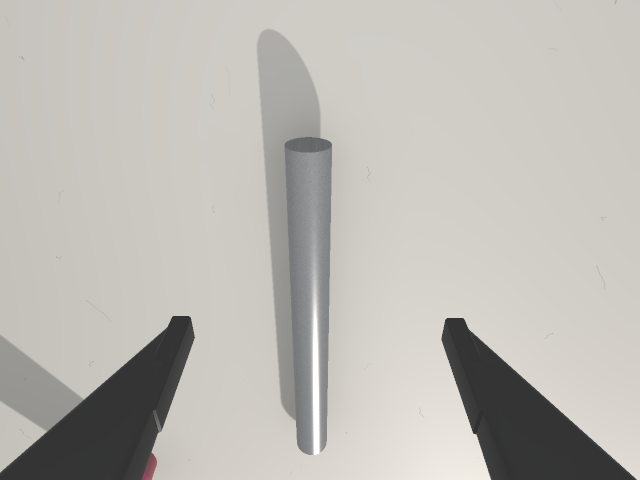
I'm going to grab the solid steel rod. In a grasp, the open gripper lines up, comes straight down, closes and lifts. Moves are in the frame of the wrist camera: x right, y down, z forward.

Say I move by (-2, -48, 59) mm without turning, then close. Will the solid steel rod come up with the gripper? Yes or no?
No
